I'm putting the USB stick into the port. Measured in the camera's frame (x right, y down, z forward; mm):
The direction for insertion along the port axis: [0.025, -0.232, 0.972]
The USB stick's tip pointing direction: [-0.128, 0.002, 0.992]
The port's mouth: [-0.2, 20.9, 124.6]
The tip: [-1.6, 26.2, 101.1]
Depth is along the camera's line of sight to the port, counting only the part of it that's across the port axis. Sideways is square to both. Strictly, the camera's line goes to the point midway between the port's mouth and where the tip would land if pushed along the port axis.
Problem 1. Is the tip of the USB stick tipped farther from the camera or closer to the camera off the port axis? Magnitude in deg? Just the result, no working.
14° farther
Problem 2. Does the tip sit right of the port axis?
no
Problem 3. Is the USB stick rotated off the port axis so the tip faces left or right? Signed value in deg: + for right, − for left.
-8
